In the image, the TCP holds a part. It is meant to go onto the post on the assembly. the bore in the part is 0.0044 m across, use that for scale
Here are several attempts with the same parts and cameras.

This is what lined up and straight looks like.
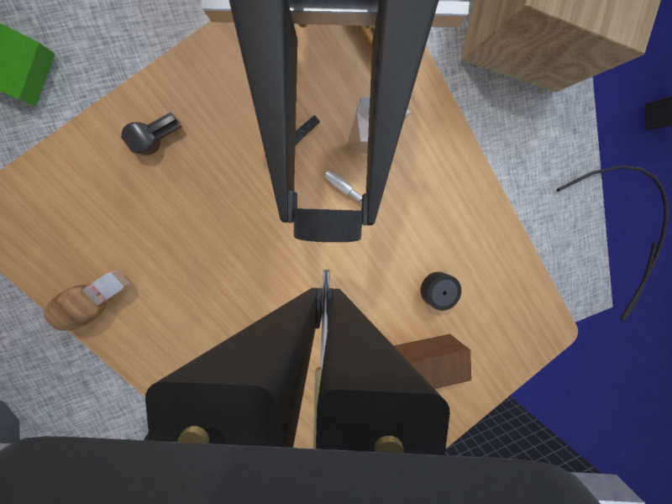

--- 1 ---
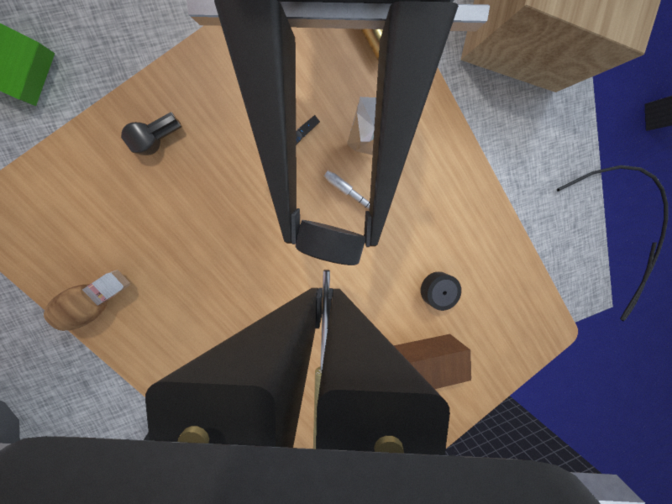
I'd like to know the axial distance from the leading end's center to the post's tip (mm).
7

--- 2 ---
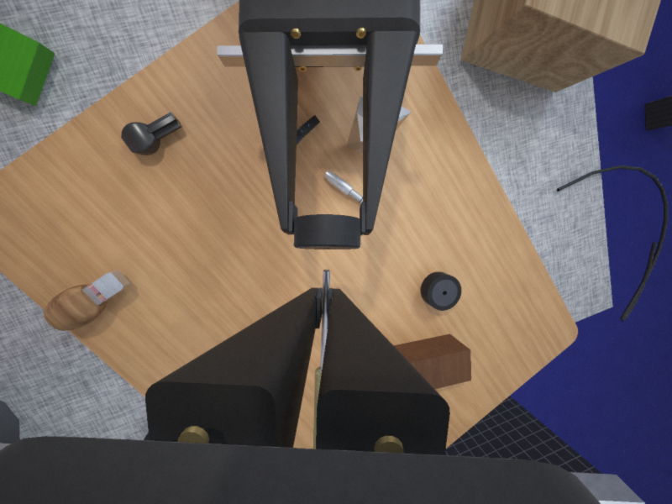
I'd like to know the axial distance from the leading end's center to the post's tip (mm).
12

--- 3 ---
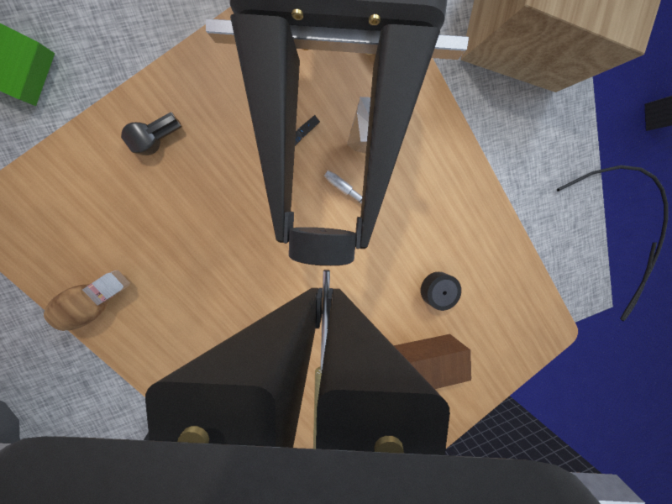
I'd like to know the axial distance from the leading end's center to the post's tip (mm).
6

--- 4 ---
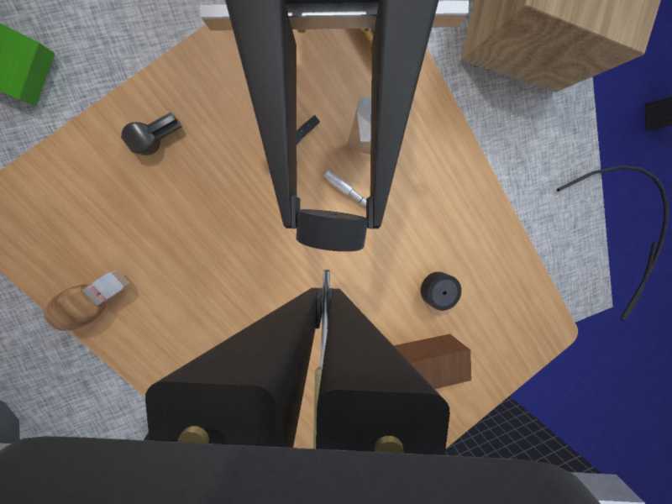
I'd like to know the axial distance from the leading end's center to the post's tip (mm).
15

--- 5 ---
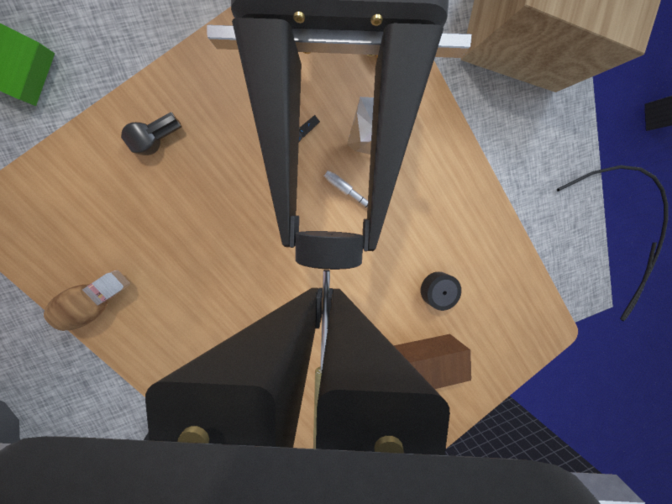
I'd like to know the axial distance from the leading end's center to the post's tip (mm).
4

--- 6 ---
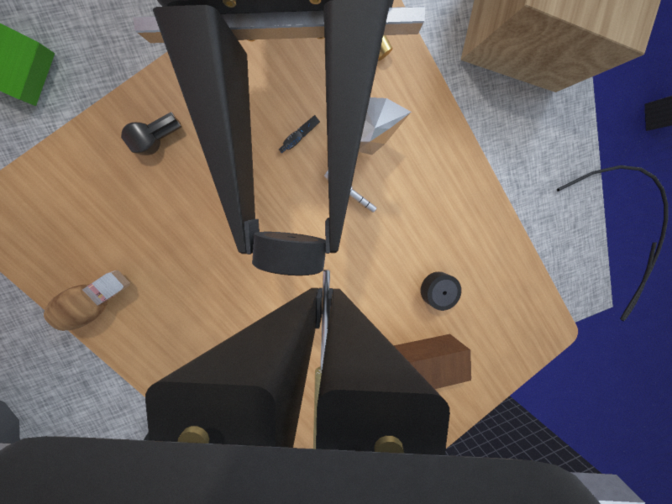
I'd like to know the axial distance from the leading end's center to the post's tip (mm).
3

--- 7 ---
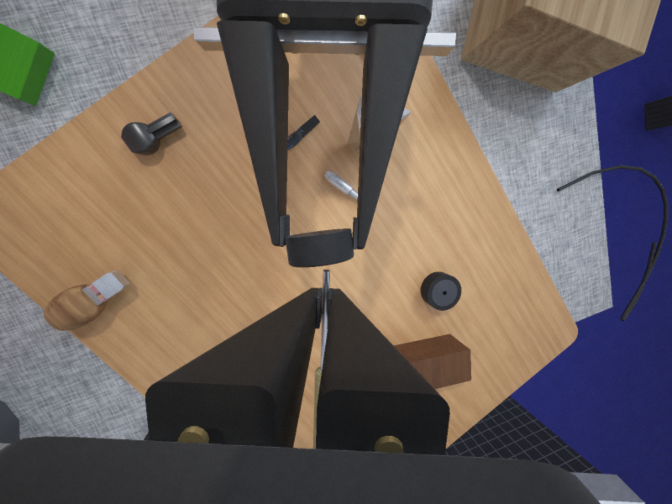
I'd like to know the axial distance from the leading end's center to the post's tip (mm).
5
